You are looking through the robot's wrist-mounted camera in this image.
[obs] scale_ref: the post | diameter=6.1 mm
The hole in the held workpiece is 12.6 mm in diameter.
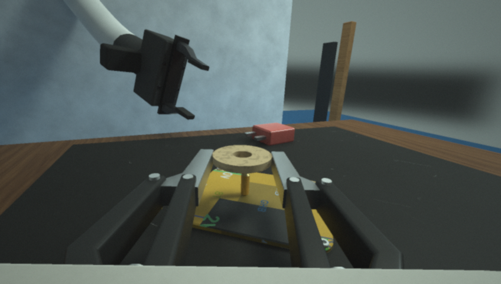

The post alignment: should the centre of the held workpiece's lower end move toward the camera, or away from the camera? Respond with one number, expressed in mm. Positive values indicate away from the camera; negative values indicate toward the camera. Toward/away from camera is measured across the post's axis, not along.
6.2
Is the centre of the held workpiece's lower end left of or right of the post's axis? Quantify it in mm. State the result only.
Left, 2.6 mm
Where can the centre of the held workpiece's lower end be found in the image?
(242, 161)
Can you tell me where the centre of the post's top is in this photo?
(245, 173)
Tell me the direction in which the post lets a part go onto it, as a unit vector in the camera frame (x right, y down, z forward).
[-0.04, 0.96, 0.29]
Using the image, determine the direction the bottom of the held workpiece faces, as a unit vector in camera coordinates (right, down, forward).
[-0.04, 0.96, 0.29]
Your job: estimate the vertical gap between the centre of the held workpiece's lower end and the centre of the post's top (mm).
11.4 mm
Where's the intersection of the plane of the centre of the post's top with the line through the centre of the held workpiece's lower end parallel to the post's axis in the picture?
(241, 176)
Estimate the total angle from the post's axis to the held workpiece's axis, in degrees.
0°
